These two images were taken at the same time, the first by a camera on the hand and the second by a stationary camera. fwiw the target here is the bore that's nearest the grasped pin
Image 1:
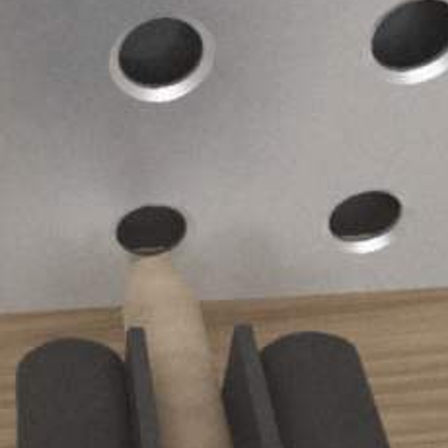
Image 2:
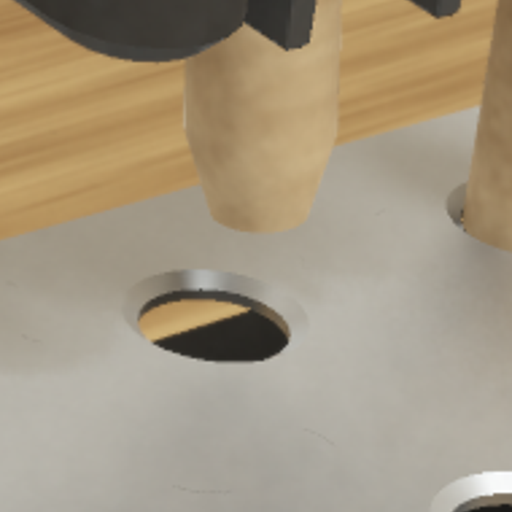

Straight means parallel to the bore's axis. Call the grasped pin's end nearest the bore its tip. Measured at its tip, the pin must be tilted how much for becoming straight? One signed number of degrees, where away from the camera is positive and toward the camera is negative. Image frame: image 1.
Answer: +5.7°
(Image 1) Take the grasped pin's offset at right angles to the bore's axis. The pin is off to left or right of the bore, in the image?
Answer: Left
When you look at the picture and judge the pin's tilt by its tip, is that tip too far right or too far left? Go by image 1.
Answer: The tip is too far left.
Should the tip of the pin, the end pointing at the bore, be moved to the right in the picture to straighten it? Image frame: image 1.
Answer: Yes
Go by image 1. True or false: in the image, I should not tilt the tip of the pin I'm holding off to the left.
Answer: True
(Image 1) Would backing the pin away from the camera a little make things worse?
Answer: No
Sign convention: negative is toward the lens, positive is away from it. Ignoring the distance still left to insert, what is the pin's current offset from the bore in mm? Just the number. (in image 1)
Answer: -1.9
